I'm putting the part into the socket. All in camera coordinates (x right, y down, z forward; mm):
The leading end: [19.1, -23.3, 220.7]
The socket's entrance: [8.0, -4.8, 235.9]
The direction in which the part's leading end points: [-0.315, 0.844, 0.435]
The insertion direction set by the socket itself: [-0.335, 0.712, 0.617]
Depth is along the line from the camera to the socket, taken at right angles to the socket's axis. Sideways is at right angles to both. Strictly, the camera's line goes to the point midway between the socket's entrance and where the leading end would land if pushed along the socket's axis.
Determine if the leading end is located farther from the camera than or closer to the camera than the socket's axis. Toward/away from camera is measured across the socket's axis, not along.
farther
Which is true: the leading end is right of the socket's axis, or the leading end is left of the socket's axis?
right
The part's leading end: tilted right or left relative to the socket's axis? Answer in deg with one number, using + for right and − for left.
5
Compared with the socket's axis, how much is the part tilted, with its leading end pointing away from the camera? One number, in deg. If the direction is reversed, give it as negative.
-12
